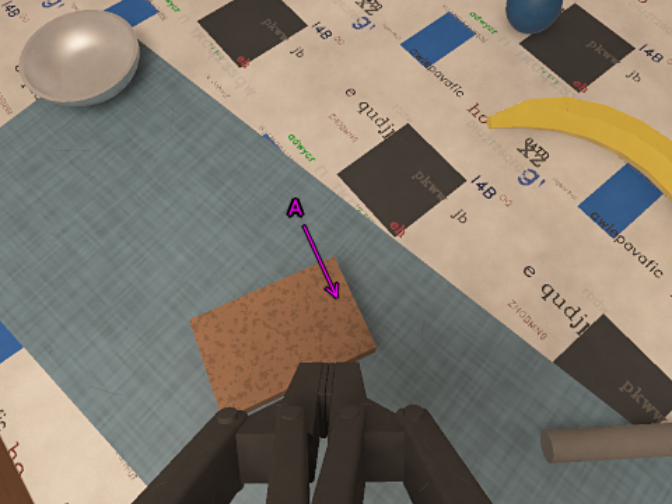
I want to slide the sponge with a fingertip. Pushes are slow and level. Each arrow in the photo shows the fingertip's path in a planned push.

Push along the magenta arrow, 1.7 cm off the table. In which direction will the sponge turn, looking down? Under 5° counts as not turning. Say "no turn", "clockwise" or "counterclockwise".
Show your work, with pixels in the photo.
The push goes from (304, 226) to (336, 296).
In the photo, it goes mostly down.
The center of mass is at (285, 336).
The push's line passes right of the center of mass.
Pushing down, right of the center of mass, turns it clockwise.
Answer: clockwise
